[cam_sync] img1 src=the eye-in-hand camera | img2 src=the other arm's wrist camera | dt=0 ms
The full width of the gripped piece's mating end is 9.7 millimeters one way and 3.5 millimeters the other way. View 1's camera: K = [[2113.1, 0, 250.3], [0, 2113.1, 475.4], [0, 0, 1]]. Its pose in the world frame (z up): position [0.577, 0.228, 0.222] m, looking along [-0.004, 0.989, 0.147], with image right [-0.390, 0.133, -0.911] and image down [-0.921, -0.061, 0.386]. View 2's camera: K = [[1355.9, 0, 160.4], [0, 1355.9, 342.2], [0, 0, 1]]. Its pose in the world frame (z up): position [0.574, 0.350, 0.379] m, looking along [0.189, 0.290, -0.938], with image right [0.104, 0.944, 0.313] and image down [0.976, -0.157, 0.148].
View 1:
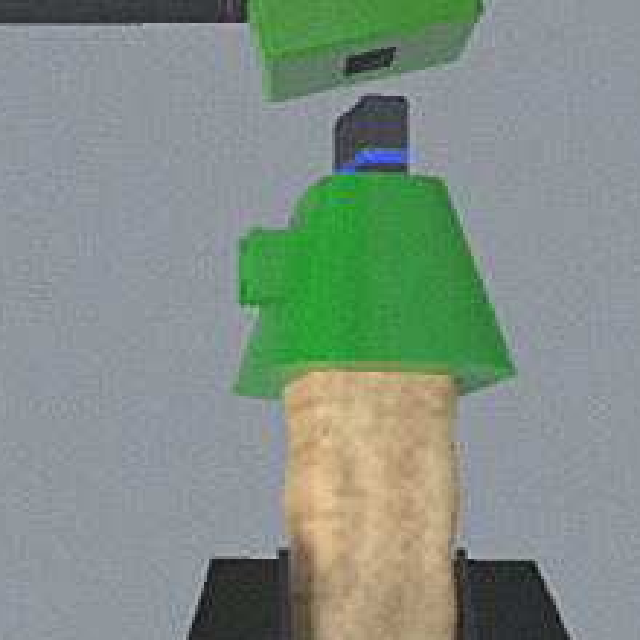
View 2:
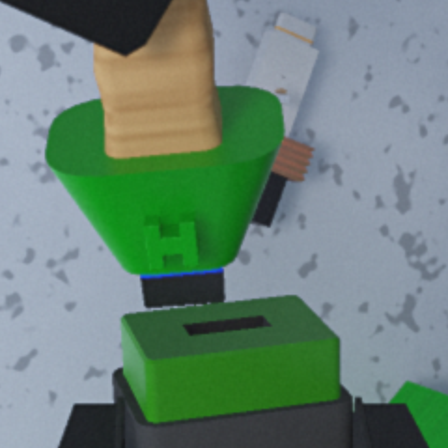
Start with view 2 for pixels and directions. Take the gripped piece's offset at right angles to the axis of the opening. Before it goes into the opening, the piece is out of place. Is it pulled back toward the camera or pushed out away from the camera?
Pulled back

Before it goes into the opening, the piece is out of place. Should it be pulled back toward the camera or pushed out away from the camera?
Pushed out

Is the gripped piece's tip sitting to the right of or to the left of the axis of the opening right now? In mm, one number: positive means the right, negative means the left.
-4.9

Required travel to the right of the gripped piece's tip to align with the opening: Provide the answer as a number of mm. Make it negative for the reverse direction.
4.9

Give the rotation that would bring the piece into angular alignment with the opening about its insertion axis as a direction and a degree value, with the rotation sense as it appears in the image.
anticlockwise 14 deg

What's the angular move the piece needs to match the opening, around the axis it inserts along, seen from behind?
14 degrees counterclockwise

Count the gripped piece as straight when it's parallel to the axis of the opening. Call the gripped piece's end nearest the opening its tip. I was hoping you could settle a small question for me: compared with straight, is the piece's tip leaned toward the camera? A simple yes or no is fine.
No

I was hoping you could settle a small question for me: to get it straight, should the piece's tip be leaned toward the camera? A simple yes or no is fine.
Yes

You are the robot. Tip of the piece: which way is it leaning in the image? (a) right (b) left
a
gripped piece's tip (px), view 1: (369, 109)
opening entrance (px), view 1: (369, 61)
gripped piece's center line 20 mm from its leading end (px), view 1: (369, 353)
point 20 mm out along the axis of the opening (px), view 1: (421, 295)
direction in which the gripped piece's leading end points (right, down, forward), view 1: [0.01, -1.00, 0.08]
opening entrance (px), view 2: (226, 325)
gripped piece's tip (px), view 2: (185, 297)
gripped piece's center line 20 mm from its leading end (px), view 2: (166, 148)
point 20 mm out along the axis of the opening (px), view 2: (221, 165)
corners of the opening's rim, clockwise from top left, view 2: (181, 324), (262, 315), (272, 326), (189, 335)
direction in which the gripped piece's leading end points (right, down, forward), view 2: [0.11, 0.81, 0.57]
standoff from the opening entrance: 4.6 mm
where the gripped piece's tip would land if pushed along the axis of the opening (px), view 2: (186, 333)
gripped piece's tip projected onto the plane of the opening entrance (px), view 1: (357, 54)
